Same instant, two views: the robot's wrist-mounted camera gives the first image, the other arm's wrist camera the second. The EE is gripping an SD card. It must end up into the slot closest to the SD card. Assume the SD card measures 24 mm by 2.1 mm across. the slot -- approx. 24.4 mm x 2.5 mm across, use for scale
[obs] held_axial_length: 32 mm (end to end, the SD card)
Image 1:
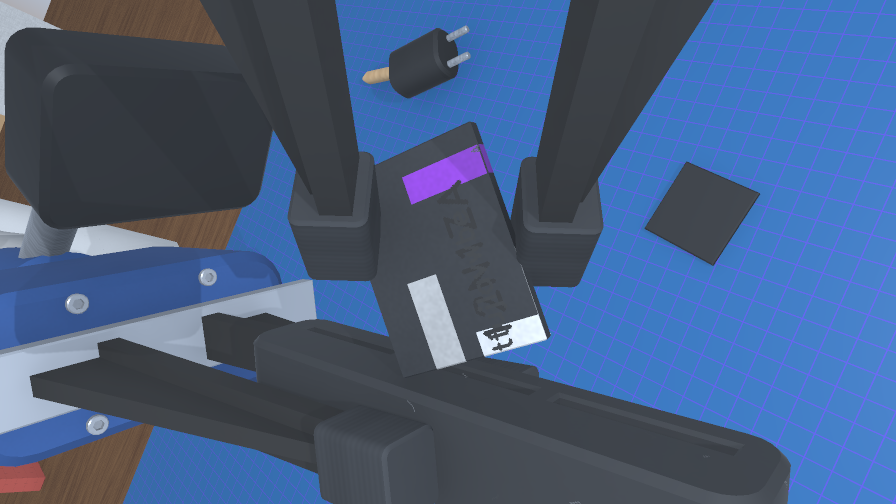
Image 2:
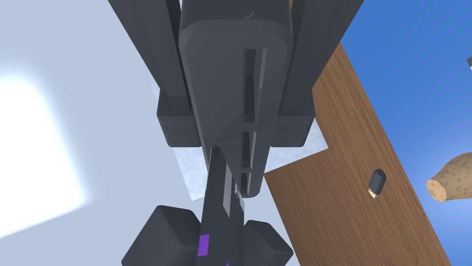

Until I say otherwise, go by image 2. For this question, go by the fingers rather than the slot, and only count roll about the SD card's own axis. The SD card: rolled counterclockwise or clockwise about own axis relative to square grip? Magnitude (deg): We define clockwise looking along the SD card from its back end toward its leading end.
clockwise, 26.5°
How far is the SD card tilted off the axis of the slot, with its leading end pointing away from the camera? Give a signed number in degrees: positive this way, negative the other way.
21.6
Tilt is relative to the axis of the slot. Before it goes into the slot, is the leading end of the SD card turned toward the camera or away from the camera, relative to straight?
away
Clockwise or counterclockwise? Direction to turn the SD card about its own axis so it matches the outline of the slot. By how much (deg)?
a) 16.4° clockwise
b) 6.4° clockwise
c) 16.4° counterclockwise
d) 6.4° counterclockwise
a
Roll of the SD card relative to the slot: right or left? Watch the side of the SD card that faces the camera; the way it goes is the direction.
left
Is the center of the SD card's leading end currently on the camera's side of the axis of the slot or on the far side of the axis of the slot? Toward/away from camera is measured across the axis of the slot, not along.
far side
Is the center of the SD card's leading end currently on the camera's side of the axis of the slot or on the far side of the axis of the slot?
far side
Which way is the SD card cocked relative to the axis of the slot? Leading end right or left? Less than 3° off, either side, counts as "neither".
neither
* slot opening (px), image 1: [467, 371]
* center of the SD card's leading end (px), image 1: [474, 358]
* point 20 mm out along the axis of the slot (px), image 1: [464, 248]
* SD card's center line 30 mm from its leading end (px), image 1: [407, 166]
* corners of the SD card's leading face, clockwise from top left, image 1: [403, 378], [410, 374], [551, 336], [547, 340]
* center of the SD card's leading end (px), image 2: [229, 176]
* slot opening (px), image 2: [247, 153]
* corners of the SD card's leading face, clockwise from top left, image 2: [211, 146], [219, 145], [244, 202], [237, 203]
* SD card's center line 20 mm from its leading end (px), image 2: [224, 245]
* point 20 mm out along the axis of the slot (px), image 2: [248, 231]
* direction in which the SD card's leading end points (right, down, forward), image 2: [0.04, -0.67, 0.74]
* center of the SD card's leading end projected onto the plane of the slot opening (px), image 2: [229, 160]
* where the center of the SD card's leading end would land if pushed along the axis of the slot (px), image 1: [474, 389]
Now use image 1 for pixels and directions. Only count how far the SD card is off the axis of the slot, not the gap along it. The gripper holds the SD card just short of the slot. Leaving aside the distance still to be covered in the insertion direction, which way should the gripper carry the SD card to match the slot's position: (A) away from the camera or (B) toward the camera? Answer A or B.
A
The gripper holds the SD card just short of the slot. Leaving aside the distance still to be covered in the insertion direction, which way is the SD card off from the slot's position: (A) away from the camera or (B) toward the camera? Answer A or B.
B
